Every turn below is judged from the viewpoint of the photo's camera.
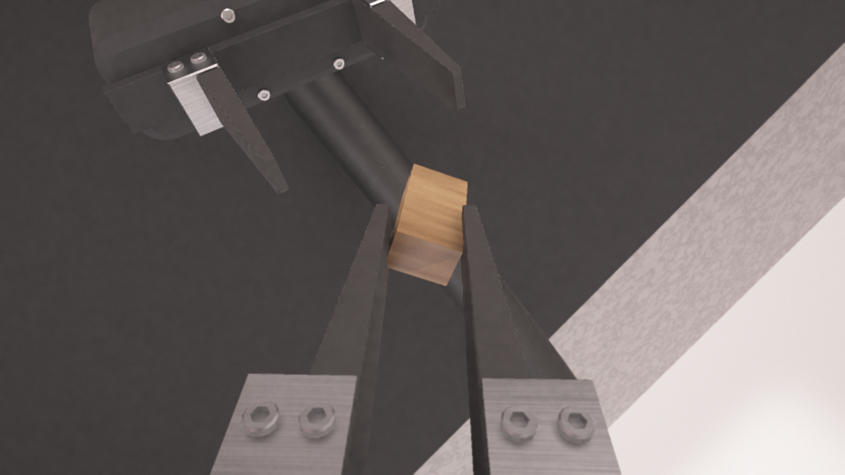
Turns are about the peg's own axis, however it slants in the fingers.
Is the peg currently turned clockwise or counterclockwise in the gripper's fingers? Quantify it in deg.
clockwise, 18°
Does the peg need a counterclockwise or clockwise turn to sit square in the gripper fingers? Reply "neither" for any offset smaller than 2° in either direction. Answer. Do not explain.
counterclockwise
